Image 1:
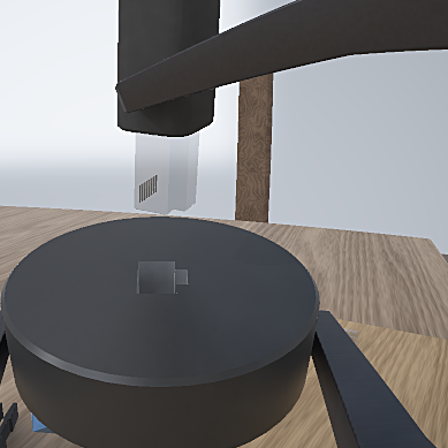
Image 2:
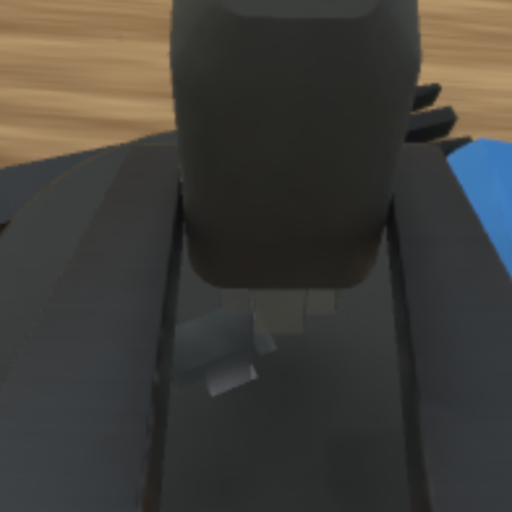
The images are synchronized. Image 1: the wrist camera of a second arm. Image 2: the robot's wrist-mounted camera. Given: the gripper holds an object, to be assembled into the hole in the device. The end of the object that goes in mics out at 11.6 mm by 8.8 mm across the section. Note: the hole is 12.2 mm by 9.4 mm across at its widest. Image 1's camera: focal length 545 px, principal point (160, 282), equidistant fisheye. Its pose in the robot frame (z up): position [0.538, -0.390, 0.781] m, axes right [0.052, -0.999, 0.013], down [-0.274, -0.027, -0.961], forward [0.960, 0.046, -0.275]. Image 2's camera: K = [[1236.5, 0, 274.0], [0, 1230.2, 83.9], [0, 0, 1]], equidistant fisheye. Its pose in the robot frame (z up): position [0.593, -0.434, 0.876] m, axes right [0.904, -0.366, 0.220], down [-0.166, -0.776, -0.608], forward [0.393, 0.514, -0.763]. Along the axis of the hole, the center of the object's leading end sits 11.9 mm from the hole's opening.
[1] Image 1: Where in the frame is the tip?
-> (163, 202)

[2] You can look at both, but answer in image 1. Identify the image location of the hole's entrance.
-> (156, 276)

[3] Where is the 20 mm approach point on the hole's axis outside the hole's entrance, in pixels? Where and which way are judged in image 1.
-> (156, 175)

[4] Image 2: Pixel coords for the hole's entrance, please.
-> (214, 342)

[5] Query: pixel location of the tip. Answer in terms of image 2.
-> (278, 285)

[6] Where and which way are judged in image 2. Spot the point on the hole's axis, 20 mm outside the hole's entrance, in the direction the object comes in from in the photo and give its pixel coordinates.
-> (203, 268)

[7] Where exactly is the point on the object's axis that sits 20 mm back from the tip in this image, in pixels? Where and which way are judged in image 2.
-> (284, 198)

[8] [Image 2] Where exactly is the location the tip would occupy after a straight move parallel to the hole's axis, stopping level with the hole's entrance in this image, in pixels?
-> (279, 327)

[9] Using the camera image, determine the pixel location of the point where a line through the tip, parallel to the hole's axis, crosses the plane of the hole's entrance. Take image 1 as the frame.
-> (163, 258)

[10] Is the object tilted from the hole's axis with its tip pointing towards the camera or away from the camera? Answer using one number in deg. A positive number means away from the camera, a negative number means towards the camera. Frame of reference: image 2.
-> 1.4

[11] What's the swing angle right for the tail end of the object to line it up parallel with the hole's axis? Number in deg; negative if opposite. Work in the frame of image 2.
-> -1.6

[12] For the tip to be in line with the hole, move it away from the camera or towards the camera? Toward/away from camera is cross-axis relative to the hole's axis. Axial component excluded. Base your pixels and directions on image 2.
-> towards

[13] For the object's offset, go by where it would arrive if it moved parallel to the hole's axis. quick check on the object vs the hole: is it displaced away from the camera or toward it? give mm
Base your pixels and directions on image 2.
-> away from the camera, 1.2 mm

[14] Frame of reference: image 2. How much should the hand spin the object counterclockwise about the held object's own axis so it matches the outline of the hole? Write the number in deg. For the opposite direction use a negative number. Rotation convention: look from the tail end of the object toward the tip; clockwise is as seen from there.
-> 24.7

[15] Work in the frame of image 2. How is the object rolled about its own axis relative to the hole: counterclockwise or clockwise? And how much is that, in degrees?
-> 24.7° clockwise

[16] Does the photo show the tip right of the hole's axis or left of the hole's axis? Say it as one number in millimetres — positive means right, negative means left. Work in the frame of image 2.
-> 7.4

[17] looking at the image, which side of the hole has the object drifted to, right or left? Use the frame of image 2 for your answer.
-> right
